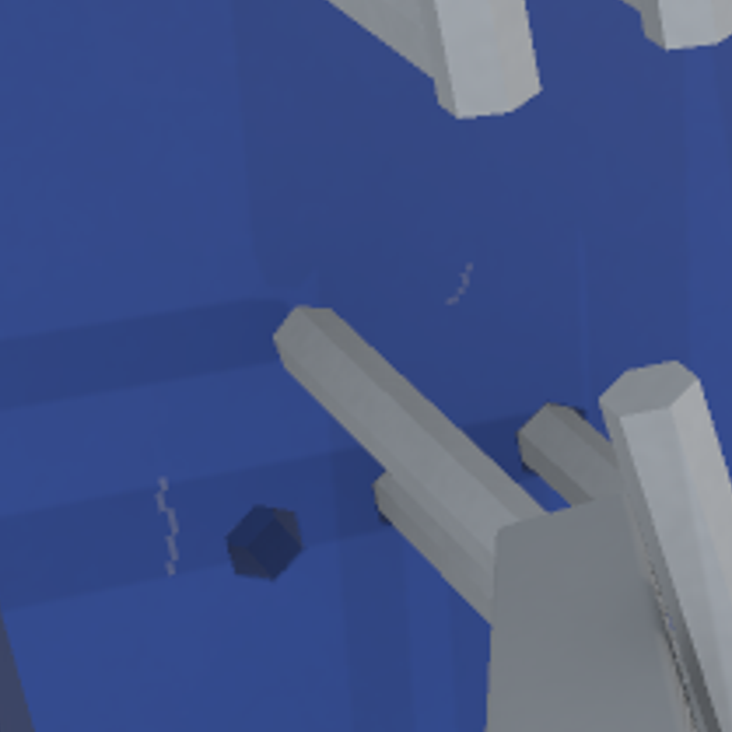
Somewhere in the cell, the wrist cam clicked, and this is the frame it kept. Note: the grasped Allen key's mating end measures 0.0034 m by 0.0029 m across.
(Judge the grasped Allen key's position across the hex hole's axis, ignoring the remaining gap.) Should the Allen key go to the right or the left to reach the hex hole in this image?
The left
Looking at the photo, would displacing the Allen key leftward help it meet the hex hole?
Yes
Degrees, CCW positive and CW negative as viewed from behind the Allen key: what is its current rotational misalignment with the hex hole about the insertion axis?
7°
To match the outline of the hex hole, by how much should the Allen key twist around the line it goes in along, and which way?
Clockwise, 7°.
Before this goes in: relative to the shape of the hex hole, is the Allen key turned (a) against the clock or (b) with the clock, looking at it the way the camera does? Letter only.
a
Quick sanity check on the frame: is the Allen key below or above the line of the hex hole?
Above
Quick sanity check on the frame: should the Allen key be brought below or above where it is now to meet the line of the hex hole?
Below
